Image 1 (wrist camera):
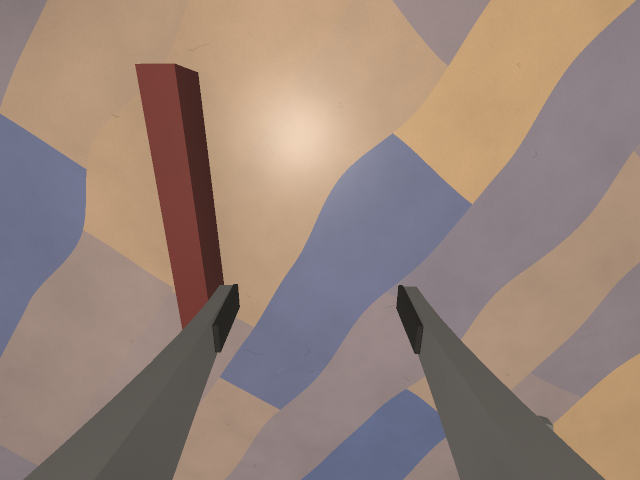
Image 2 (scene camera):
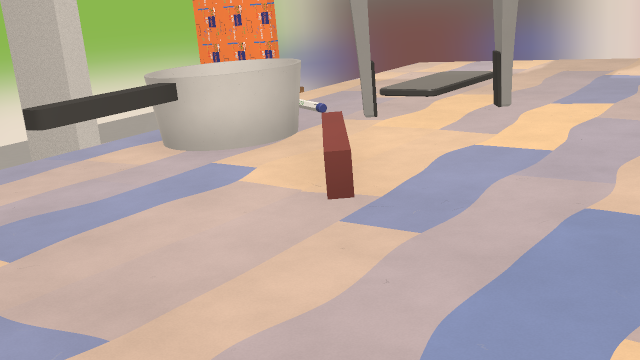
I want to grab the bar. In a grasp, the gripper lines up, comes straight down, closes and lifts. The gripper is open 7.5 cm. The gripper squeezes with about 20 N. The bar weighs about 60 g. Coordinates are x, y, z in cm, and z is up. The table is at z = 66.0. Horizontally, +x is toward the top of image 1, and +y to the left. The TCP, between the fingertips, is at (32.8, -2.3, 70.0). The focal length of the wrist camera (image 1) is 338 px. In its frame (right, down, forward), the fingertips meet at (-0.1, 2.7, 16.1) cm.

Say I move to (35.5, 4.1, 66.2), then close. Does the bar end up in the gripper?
Yes.

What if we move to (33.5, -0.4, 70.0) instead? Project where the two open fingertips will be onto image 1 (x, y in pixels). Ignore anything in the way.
(197, 281) and (358, 282)

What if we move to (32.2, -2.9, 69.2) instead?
(256, 297) and (404, 298)

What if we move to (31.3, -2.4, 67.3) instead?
(253, 295) and (386, 296)

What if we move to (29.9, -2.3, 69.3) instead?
(246, 337) and (389, 338)

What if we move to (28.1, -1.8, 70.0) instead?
(237, 374) and (381, 375)

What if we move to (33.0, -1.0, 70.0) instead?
(211, 291) and (369, 292)
